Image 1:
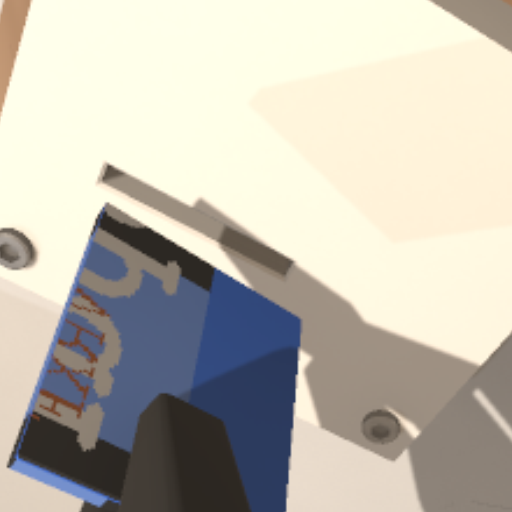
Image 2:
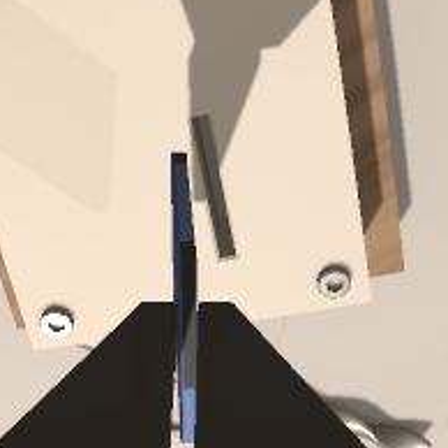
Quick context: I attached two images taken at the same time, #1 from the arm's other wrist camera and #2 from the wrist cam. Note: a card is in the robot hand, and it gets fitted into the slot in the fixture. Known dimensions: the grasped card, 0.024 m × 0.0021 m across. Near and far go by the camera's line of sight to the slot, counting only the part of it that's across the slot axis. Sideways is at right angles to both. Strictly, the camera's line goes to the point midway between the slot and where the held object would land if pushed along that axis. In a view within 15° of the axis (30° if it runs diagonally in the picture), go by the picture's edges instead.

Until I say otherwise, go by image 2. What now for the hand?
Tilt the card's rear end 3° to the left and 7° further from the camera, pivoting on its leading end. Twist it 10° anticlockwise, as seen from its rear end. Shift the card 5 mm to the right and 1 mm further from the camera. Then push it straight in.
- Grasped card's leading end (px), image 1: [205, 269]
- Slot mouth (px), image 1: [198, 224]
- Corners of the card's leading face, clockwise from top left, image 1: [107, 200], [302, 318], [290, 328], [97, 214]
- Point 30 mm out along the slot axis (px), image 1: [130, 382]
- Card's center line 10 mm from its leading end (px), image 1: [191, 334]
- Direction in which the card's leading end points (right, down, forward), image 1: [0.05, -0.76, 0.65]
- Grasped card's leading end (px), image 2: [179, 234]
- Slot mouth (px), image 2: [214, 190]
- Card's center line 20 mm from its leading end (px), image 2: [184, 304]
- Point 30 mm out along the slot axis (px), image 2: [215, 310]
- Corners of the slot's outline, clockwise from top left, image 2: [190, 119], [207, 116], [236, 256], [219, 259]
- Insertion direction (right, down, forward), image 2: [-0.01, -0.38, 0.92]
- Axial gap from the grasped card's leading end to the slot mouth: 14 mm
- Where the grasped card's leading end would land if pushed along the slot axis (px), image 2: [181, 182]
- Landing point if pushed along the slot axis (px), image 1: [230, 203]
